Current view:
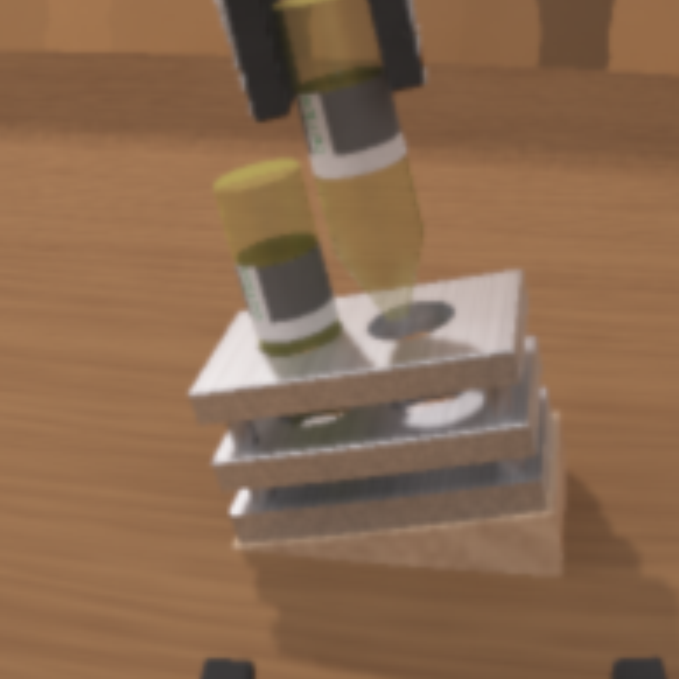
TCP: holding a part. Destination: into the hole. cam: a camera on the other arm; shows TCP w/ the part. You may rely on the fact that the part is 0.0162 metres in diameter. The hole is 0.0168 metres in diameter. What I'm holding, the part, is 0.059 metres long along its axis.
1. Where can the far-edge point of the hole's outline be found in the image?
(406, 303)
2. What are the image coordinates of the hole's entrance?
(410, 320)
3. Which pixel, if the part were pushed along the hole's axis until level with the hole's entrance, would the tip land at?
(401, 332)
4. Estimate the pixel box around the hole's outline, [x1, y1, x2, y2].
[366, 300, 455, 340]
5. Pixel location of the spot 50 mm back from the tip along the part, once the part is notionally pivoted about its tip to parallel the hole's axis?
(332, 47)
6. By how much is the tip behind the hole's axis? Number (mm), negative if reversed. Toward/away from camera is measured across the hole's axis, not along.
-5
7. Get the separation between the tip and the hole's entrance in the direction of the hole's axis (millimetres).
3 mm
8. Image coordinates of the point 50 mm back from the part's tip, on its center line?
(332, 47)
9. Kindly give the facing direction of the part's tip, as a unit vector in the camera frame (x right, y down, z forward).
[0.21, 0.93, 0.30]
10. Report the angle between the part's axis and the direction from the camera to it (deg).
67°
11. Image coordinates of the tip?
(397, 315)
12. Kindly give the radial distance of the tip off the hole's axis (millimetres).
5 mm
